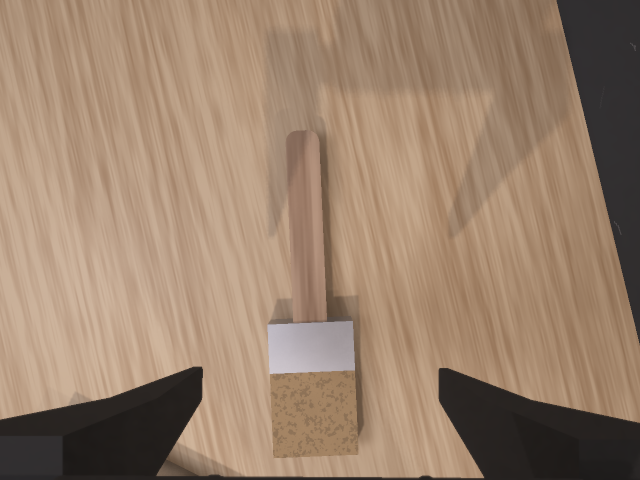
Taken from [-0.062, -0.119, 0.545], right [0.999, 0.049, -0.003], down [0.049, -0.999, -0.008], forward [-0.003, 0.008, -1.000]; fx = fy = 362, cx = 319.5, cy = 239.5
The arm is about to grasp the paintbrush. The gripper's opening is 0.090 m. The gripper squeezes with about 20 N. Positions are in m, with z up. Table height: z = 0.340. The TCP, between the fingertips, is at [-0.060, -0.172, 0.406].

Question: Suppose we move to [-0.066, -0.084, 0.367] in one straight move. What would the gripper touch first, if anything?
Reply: Nothing

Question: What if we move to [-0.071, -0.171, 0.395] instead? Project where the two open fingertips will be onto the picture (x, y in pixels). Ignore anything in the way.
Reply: [184, 366] and [403, 368]

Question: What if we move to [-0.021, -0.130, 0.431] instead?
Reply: [308, 282] and [595, 284]

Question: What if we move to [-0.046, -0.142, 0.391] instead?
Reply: [251, 298] and [463, 299]

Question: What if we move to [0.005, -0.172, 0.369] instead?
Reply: [361, 359] and [547, 360]

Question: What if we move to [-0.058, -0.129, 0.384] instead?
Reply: [227, 266] and [430, 267]

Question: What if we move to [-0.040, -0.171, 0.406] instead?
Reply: [255, 381] and [491, 383]

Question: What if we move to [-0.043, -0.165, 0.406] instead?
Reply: [246, 365] and [482, 367]
